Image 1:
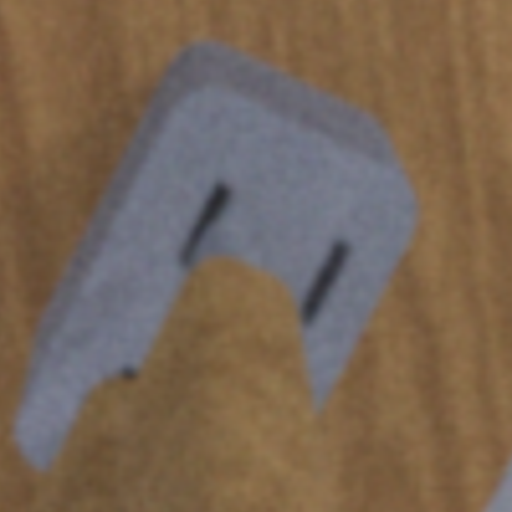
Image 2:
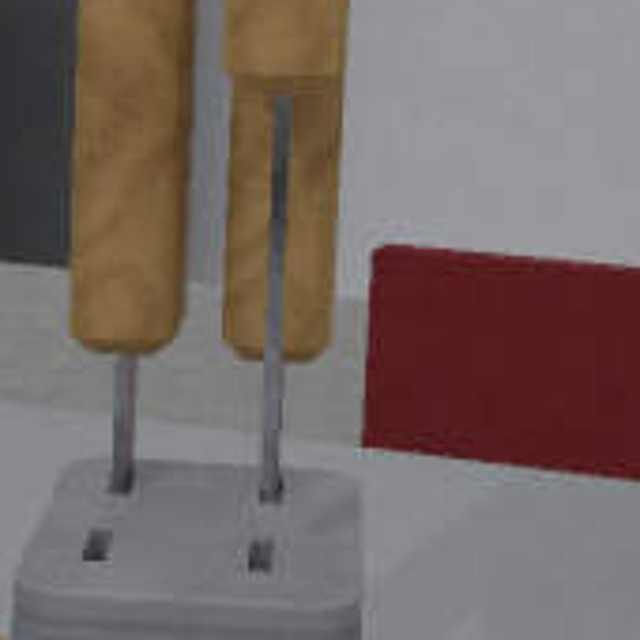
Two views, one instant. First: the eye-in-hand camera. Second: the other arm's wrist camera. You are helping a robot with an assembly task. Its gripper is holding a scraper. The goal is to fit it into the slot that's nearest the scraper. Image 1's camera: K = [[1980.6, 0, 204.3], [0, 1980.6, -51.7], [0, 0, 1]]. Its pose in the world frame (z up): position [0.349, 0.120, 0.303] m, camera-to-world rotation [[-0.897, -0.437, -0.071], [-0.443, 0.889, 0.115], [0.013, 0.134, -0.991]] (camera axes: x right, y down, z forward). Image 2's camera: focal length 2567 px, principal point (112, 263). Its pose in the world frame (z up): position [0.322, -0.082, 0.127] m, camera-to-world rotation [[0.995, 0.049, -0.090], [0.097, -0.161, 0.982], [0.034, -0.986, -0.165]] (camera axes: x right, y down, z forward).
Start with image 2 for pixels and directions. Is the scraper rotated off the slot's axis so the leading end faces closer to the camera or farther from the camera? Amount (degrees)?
0°
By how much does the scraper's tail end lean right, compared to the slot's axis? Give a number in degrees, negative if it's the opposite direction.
0
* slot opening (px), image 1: (204, 226)
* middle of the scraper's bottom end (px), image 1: (202, 242)
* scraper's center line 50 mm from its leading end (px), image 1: (209, 380)
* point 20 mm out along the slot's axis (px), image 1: (206, 271)
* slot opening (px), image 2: (261, 554)
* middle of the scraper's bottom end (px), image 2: (267, 486)
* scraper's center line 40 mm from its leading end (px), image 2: (284, 108)
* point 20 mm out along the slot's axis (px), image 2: (269, 370)
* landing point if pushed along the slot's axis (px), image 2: (264, 554)
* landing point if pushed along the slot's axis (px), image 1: (201, 226)
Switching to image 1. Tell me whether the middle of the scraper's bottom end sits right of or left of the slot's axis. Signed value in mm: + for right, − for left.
-0.3
